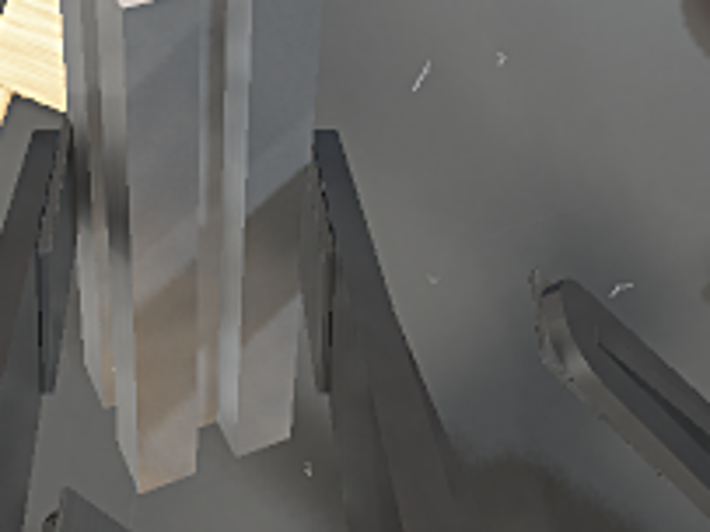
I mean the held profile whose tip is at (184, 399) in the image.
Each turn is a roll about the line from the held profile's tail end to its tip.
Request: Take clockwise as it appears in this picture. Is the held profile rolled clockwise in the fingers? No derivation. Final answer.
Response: no
